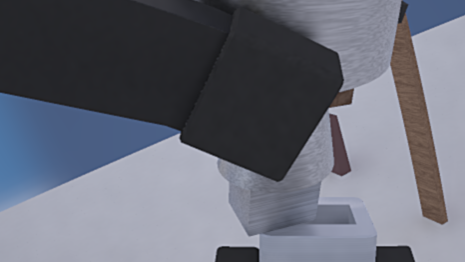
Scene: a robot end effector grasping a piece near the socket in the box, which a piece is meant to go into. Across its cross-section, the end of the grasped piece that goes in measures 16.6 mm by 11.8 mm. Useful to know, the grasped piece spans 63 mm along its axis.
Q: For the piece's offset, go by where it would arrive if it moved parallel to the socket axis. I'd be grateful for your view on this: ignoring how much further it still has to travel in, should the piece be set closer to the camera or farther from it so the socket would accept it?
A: farther
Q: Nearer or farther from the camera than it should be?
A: nearer
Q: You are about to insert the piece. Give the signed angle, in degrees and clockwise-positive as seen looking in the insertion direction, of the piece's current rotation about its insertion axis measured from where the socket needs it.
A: -25.3°
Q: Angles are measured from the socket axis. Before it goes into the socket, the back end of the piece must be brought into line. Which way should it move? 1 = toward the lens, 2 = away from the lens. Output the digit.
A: 2
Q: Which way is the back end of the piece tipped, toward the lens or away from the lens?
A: Toward the lens
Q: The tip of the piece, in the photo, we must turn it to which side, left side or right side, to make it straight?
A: right
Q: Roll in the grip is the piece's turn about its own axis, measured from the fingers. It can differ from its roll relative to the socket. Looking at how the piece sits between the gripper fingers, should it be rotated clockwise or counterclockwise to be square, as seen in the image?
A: Clockwise
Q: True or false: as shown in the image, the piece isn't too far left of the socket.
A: False
